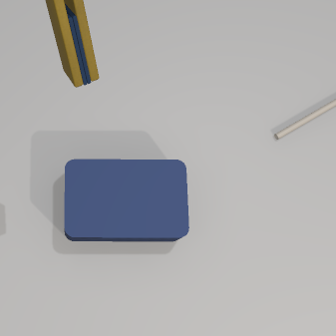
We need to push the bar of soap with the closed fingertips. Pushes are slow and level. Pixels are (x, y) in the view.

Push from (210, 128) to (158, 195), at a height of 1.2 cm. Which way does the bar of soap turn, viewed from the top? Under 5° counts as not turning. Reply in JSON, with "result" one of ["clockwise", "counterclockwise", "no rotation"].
{"result": "clockwise"}
